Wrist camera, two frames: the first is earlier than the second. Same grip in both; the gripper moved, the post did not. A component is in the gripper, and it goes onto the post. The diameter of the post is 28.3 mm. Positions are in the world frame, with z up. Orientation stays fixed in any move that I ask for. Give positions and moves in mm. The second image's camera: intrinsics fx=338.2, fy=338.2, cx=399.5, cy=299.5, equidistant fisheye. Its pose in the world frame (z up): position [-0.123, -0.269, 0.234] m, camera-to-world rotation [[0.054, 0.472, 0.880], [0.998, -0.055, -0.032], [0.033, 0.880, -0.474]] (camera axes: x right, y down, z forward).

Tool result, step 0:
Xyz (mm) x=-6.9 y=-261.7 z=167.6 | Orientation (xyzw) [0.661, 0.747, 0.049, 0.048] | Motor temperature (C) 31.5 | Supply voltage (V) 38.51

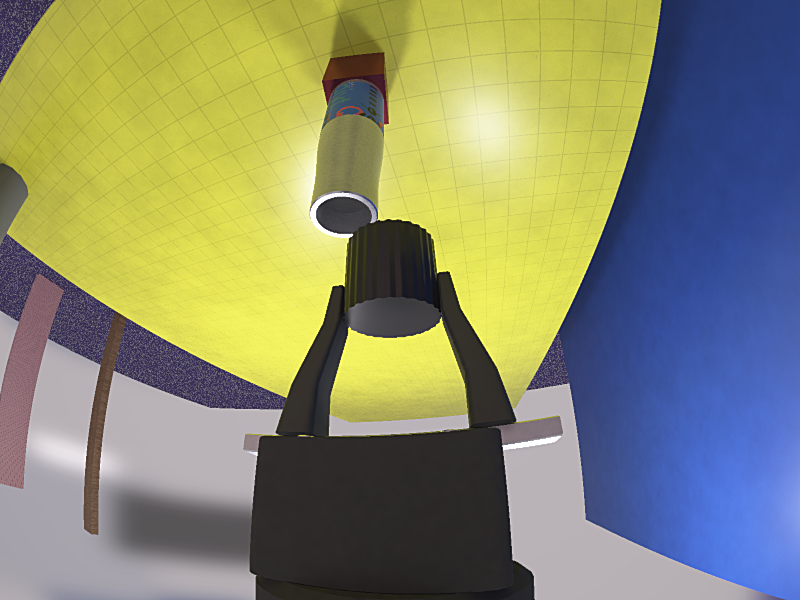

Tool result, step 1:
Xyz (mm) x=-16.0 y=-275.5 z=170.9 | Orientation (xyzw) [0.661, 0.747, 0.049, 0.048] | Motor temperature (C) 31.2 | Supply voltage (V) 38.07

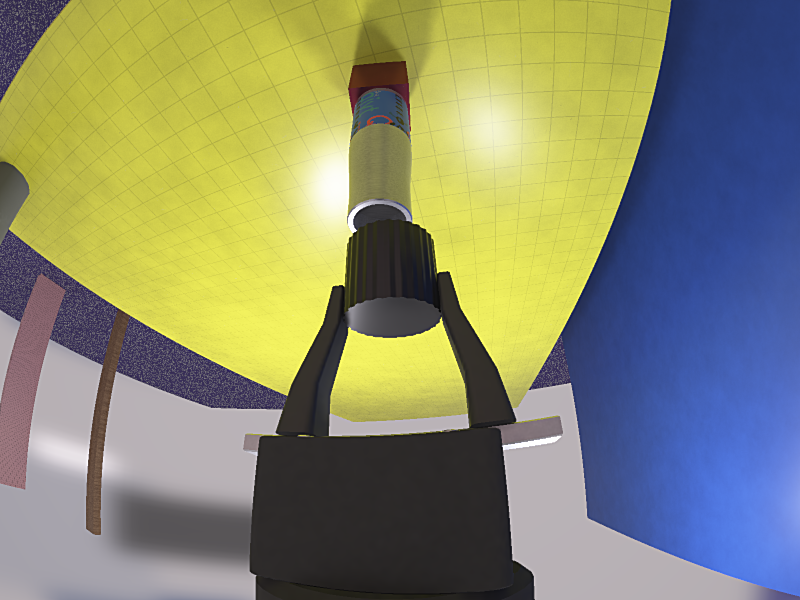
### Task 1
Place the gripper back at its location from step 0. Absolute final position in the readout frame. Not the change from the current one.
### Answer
x=-6.9 y=-261.7 z=167.6
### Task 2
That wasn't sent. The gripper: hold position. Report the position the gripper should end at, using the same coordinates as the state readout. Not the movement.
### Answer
x=-16.0 y=-275.5 z=170.9
